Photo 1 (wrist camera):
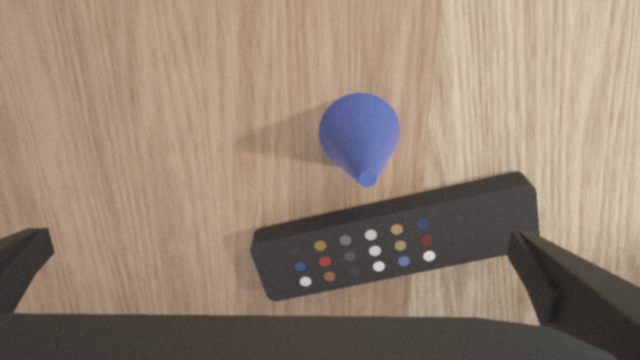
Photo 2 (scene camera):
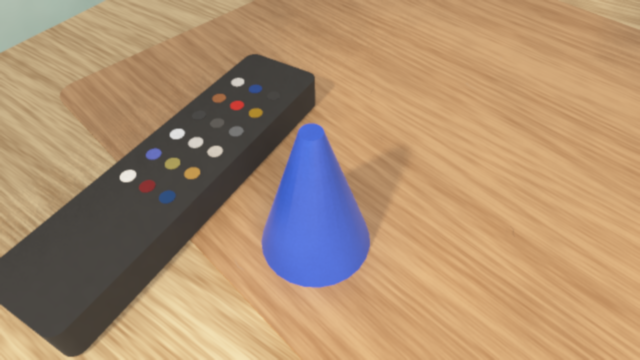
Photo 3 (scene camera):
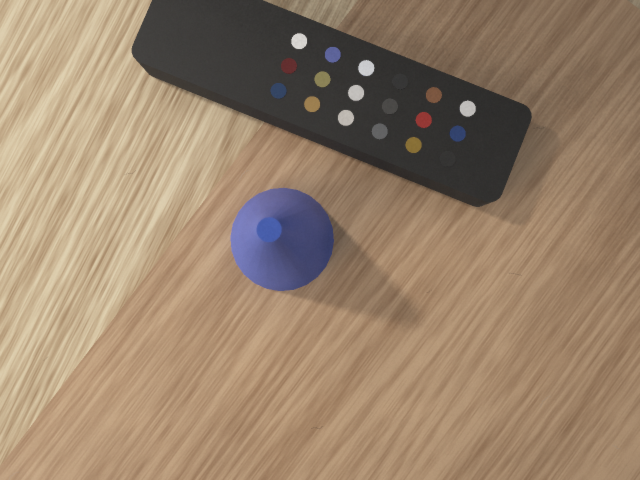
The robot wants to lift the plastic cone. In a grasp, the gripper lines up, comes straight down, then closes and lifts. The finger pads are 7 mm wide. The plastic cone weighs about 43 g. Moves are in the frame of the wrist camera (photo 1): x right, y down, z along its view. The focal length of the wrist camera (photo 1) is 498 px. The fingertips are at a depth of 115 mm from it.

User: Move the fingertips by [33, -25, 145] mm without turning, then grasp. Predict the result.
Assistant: It's held firmly, and lifts cleanly.

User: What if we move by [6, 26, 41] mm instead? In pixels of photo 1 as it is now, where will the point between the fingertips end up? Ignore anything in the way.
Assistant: [308, 308]

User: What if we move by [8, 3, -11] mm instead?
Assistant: [313, 259]
